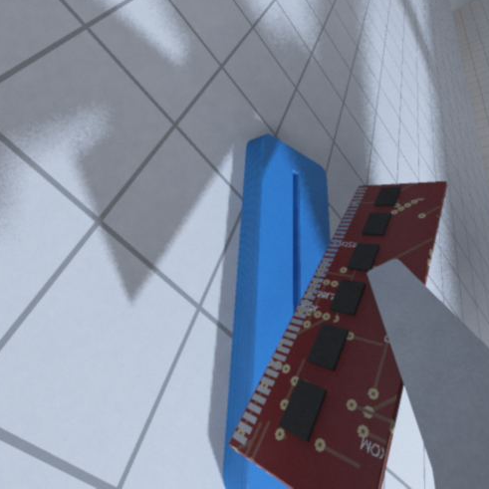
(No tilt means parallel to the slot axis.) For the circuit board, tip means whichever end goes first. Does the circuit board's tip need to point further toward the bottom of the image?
Yes
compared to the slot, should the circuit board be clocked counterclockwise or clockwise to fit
counterclockwise
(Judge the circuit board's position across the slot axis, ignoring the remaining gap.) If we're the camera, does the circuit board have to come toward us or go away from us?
away from us
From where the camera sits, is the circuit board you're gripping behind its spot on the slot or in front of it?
In front
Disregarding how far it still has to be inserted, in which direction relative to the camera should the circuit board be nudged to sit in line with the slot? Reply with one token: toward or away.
away
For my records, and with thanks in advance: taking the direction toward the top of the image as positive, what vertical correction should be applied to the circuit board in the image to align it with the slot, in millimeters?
-4 mm
